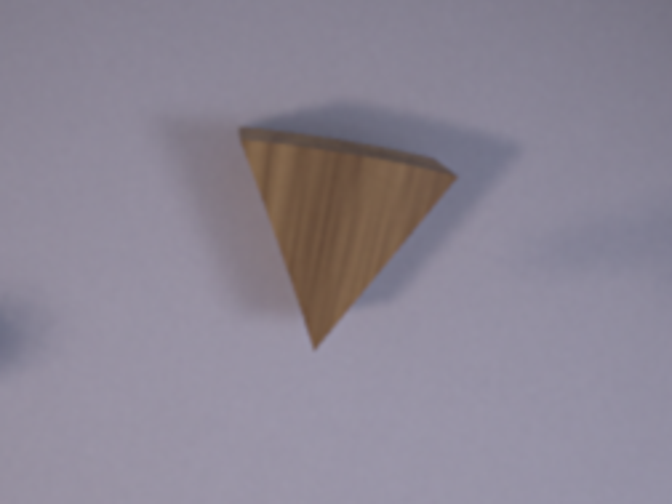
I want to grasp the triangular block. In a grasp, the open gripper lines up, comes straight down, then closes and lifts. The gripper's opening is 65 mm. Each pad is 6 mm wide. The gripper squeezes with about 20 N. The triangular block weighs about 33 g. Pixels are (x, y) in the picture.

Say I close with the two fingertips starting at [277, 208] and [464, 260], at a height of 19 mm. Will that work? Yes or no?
No
